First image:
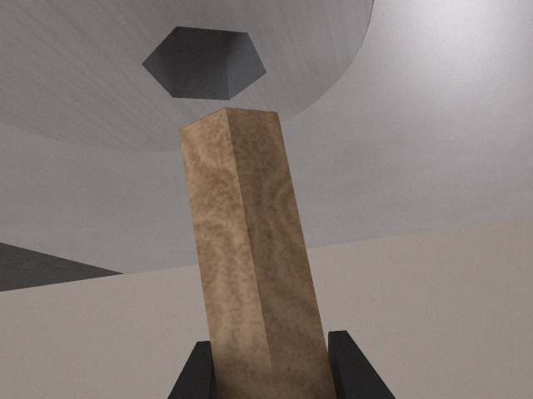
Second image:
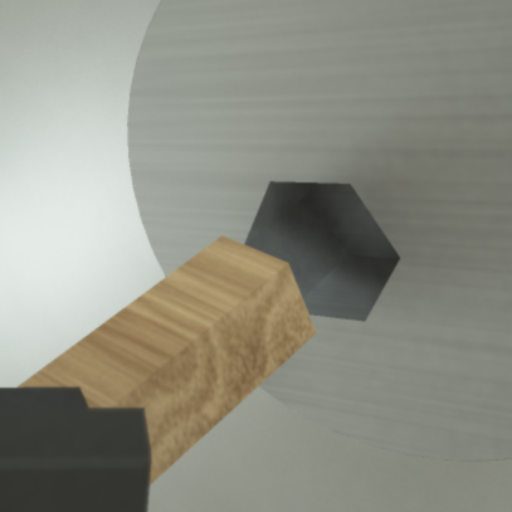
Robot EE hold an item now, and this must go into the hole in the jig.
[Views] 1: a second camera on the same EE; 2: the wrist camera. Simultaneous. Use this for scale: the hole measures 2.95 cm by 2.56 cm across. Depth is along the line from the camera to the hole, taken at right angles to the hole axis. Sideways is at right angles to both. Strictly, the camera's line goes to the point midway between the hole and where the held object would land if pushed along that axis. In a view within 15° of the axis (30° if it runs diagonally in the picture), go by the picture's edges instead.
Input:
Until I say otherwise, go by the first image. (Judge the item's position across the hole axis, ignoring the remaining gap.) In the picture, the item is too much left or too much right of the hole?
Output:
Too much right
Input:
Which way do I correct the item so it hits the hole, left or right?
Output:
left
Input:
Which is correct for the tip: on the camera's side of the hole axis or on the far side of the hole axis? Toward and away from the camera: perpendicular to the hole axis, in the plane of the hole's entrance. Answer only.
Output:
far side
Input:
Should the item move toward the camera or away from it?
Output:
toward
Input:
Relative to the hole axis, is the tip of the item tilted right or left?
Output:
left
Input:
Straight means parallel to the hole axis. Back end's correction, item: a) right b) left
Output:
b
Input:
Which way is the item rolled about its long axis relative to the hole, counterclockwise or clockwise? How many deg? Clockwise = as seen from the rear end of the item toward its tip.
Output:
16 degrees clockwise
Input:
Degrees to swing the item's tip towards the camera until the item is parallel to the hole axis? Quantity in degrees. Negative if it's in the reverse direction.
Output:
-5
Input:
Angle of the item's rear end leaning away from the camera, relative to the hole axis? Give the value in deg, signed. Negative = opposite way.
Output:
5
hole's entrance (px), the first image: (206, 68)
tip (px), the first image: (230, 130)
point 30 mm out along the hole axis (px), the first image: (214, 186)
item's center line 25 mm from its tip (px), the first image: (249, 234)
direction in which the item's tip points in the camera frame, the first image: [-0.18, -0.96, 0.22]
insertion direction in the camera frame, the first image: [-0.10, -0.95, 0.31]
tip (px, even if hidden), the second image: (252, 301)
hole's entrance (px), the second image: (317, 251)
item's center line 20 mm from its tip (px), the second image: (179, 361)
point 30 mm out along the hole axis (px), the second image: (230, 330)
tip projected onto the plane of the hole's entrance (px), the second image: (293, 264)
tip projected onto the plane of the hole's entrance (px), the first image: (226, 77)
